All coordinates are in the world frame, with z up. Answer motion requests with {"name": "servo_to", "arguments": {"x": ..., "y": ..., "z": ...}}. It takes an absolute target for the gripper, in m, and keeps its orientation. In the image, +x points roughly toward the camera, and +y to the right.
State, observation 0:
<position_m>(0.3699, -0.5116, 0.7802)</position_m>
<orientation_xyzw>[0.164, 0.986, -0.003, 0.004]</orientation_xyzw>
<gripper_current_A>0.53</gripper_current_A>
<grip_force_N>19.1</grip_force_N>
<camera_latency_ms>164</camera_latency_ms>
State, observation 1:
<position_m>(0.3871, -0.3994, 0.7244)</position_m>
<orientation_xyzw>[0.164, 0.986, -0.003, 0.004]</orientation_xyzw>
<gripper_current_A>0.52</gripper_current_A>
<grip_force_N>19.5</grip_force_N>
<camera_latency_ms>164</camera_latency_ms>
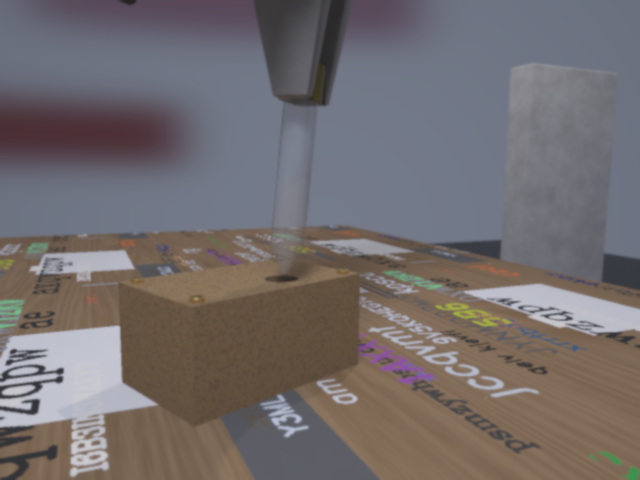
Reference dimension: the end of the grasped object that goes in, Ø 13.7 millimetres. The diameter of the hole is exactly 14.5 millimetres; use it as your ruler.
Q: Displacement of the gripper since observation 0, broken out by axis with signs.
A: (0.0172, 0.1122, -0.0558)

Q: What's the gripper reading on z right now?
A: 0.7244
